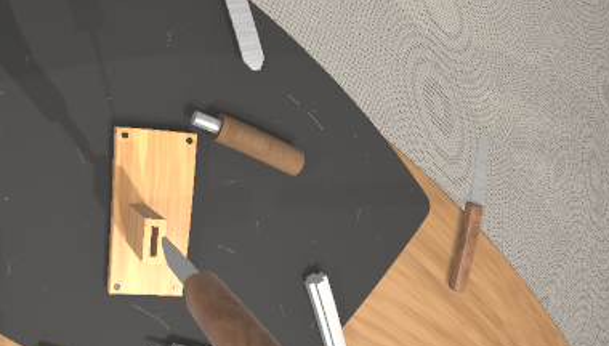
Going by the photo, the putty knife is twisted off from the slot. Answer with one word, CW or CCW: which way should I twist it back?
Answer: CW
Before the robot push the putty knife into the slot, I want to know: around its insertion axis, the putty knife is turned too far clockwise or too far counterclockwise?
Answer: Too far counterclockwise
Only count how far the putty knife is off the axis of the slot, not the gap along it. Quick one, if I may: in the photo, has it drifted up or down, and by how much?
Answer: Up, 2 mm
